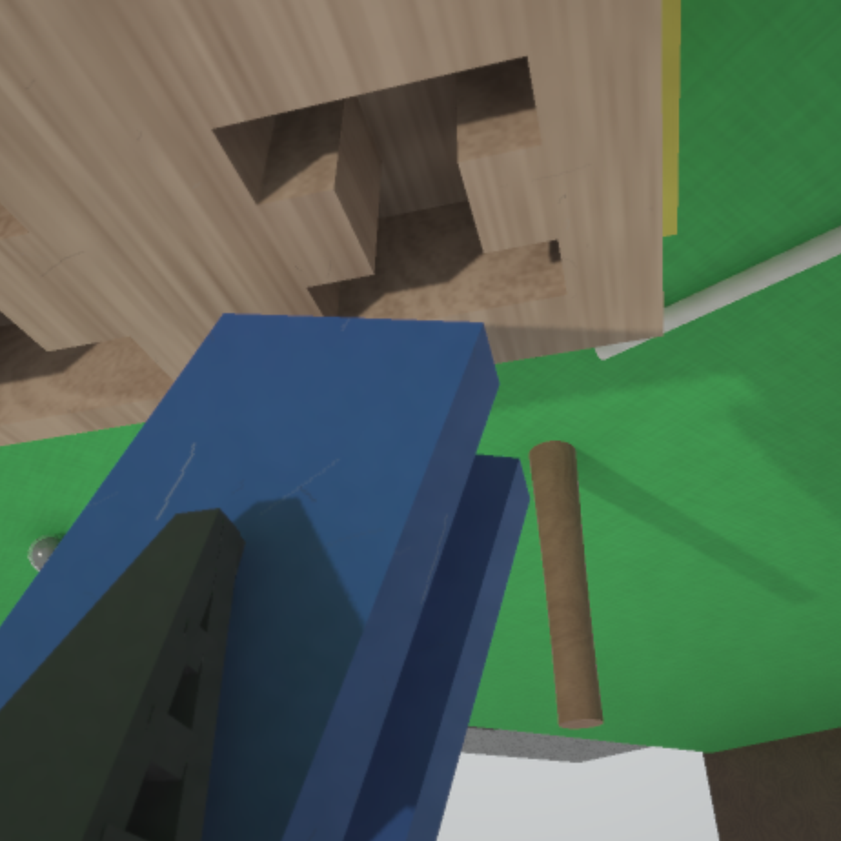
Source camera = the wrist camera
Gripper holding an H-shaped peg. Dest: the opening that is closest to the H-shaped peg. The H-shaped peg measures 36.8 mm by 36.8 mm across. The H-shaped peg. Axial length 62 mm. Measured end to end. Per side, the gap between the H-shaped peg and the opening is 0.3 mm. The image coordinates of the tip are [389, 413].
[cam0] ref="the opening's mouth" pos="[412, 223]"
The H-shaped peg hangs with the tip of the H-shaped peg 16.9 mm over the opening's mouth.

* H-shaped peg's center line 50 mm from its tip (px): [224, 776]
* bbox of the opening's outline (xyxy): [222, 64, 561, 332]
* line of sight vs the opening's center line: 40°
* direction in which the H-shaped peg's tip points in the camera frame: [0.26, -0.77, 0.58]
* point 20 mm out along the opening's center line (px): [409, 335]
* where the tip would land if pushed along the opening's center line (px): [392, 325]
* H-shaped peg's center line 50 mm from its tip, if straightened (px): [371, 798]
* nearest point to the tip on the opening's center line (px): [410, 316]
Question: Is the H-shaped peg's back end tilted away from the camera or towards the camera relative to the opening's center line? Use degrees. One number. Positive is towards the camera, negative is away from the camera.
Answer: 1
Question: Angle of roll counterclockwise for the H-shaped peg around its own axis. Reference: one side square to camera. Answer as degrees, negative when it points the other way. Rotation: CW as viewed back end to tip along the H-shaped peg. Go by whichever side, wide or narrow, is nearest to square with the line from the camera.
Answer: 33
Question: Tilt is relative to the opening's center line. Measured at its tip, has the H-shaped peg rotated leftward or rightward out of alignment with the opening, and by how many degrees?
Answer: Rightward, 18°
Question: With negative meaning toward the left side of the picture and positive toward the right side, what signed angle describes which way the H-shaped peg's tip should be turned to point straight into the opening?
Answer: -18°
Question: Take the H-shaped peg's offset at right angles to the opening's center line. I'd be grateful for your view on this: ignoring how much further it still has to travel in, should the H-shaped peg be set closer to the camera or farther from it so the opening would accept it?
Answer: closer
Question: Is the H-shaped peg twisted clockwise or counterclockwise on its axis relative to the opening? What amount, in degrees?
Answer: 0°
